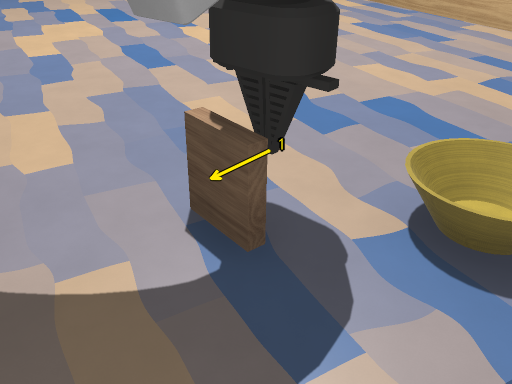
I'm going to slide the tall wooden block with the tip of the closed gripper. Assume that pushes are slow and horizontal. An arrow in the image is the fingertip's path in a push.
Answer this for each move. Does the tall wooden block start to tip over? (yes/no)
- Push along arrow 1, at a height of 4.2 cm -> yes
